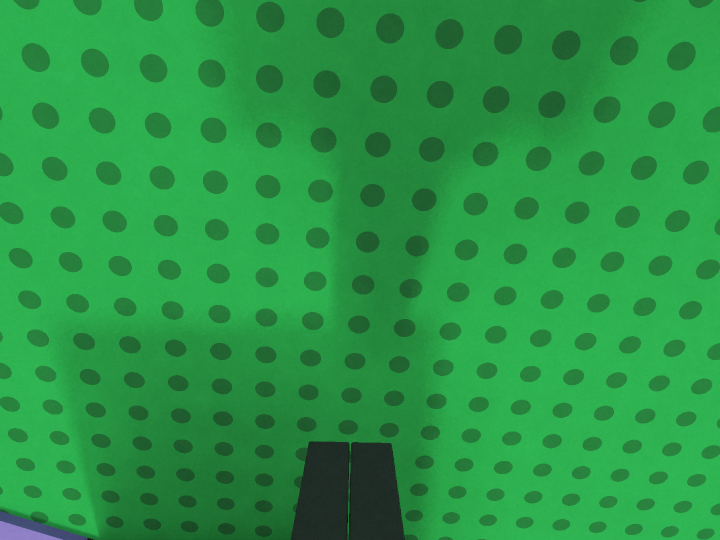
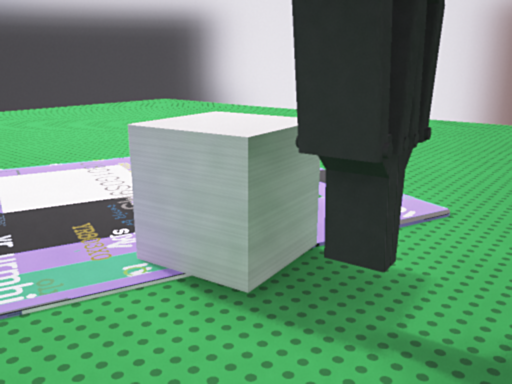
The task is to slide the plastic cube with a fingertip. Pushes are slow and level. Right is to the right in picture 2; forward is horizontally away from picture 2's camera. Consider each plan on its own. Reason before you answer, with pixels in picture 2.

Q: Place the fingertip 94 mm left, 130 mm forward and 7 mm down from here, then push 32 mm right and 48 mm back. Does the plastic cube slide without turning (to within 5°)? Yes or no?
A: Center of mass: (229, 188)
Path: (164, 185) to (208, 209)
The line of the push goes through the center of mass.
That leaves almost no lever to turn it.
Answer: Yes

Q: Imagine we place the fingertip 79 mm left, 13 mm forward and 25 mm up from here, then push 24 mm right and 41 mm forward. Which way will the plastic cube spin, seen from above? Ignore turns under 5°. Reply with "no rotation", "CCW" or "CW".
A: Center of mass: (229, 188)
Path: (143, 182) to (216, 160)
The line of the push goes through the center of mass.
That leaves almost no lever to turn it.
Answer: no rotation

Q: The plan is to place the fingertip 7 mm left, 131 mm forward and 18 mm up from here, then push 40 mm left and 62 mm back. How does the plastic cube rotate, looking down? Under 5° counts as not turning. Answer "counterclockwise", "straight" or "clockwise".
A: Center of mass: (229, 188)
Path: (305, 145) to (235, 167)
Looking along the push, its line passes 1 mm right of the center of mass.
That leaves almost no lever to turn it.
Answer: straight

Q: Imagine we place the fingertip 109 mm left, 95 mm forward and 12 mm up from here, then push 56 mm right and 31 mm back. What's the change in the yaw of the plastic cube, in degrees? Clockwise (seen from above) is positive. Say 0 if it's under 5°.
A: Center of mass: (229, 188)
Path: (124, 168) to (222, 182)
Looking along the push, its line passes 1 mm right of the center of mass.
That leaves almost no lever to turn it.
Answer: 0

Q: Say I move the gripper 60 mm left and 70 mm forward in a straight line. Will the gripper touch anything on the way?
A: Path of the gripper's tip: (359, 259) to (209, 202)
Height above the table: 23 mm to 23 mm
After 31 mm, a finger hits the plastic cube at (246, 137).
Answer: Yes.

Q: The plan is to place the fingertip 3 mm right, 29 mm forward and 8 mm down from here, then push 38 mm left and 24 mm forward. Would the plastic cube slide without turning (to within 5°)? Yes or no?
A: Center of mass: (229, 188)
Path: (350, 249) to (260, 229)
The line of the push goes through the center of mass.
That leaves almost no lever to turn it.
Answer: Yes

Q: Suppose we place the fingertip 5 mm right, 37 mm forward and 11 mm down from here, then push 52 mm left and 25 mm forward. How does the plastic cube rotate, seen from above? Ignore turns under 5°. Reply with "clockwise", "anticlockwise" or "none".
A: Center of mass: (229, 188)
Path: (352, 247) to (235, 228)
The line of the push goes through the center of mass.
That leaves almost no lever to turn it.
Answer: none

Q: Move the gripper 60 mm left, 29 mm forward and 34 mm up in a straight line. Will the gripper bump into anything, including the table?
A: Path of the gripper's tip: (359, 259) to (200, 150)
Height above the table: 23 mm to 57 mm
After 37 mm, a finger hits the plastic cube at (246, 137).
Answer: Yes.
